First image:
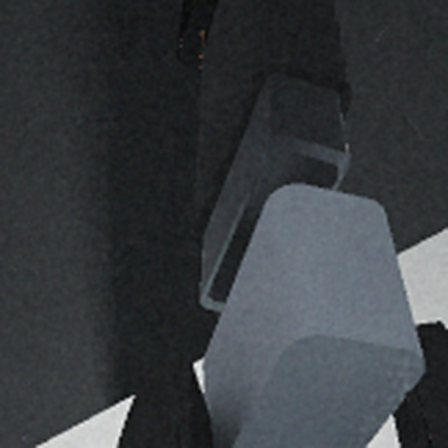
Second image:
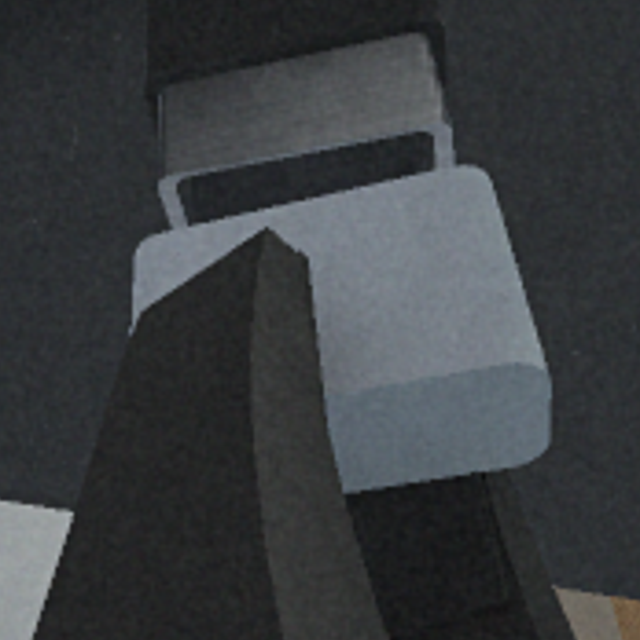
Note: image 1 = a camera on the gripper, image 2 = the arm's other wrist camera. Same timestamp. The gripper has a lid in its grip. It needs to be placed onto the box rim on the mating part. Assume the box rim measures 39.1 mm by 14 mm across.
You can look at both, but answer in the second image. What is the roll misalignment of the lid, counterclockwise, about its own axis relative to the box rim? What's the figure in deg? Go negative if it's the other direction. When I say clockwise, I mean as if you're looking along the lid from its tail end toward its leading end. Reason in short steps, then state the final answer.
Across its leading end, its midline runs from (148, 290) to (493, 216)
Matched to the box rim, that would run from (146, 284) to (493, 223)
So it's rolled about 3° counterclockwise
So: 3

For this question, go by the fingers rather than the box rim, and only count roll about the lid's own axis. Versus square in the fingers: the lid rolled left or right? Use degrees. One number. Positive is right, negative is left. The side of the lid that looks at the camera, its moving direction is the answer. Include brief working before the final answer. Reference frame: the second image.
Across its leading end, its midline runs from (148, 290) to (493, 216)
Square in the fingers, that would run from (187, 335) to (468, 157)
So it's rolled about 27° right
So: 27

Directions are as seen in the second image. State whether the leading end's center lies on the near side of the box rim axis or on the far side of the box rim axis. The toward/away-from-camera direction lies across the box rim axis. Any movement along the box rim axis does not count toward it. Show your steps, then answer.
The second image: leading end at (313, 255), box rim at (306, 189)
The first image: leading end at (284, 299), box rim at (268, 239)
Let g be the gap along the axis, d the offset away from the second image's camera, and s the offset to the right in the second image
s ≈ 0.0 mm
In the second image it looks 8.1 mm out along the axis: 0.68 g + 0.74 d = 8.1
In the first image it looks 9.9 mm out along the axis: 0.62 g - 0.35 d + 0.7 s = 9.9
Solving: g = 14.6 mm, d = -2.5 mm
So: near side
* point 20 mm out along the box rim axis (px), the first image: (271, 317)
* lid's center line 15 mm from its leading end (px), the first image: (291, 366)
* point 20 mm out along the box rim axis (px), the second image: (319, 299)
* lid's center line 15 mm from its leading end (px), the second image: (324, 344)
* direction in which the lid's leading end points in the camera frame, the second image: [0.00, -0.80, 0.59]
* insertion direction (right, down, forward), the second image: [-0.01, -0.83, 0.56]
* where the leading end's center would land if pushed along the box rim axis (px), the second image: (304, 175)
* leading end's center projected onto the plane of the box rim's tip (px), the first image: (280, 243)
